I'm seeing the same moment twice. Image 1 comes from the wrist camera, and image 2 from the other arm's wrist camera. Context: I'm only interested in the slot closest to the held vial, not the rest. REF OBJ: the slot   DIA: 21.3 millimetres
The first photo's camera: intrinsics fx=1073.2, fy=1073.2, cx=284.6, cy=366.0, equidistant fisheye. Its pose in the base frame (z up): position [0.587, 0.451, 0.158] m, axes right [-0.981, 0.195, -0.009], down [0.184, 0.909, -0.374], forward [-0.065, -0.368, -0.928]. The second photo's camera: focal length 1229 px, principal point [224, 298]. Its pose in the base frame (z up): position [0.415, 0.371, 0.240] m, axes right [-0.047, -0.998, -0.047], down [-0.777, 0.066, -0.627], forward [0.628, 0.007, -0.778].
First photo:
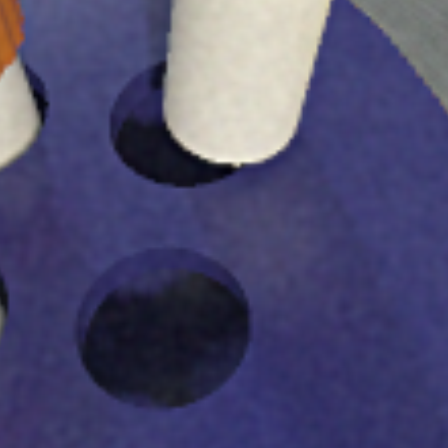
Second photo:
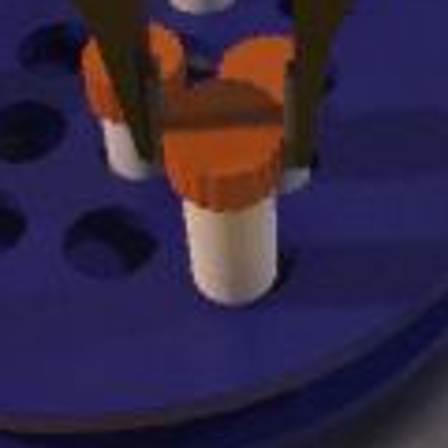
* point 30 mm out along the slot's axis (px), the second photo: [240, 158]
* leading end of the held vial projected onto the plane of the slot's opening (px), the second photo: [235, 279]
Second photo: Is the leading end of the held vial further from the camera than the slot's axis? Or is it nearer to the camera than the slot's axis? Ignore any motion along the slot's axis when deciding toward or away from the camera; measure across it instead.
nearer
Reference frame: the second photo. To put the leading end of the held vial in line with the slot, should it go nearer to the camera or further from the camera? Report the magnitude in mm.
5.3 mm further
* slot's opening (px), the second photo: [245, 259]
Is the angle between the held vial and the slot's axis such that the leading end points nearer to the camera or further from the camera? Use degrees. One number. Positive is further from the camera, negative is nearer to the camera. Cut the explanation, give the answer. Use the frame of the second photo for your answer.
9.0
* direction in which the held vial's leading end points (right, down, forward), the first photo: [-0.15, 0.39, 0.91]
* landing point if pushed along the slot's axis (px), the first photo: [231, 126]
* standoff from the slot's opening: 3.2 mm
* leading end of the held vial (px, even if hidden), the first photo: [230, 112]
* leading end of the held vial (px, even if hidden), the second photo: [234, 270]
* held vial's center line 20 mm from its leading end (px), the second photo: [230, 216]
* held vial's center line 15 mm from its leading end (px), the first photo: [243, 37]
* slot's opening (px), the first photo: [188, 118]
